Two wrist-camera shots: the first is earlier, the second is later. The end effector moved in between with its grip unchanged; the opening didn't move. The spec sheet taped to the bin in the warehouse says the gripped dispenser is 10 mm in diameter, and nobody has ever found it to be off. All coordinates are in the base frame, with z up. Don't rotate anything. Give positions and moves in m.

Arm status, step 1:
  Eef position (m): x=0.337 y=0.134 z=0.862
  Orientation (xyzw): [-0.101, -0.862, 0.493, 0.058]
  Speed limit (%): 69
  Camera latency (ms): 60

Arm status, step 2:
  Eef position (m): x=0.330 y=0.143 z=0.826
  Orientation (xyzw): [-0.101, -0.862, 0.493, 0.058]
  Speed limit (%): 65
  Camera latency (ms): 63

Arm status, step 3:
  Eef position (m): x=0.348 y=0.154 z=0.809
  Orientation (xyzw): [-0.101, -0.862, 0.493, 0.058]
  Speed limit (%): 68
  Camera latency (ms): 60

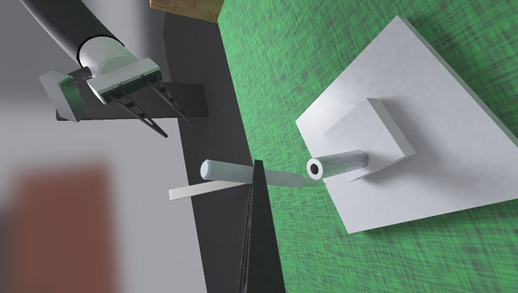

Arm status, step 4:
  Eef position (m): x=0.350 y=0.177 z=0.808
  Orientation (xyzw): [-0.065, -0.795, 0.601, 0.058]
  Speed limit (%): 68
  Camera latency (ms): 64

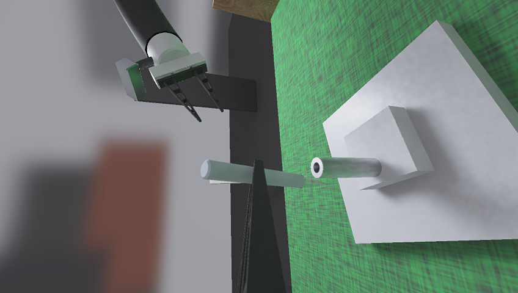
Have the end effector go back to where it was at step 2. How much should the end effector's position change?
x=-0.020 y=-0.034 z=0.018
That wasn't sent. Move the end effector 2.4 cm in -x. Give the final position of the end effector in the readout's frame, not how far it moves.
x=0.326 y=0.177 z=0.808
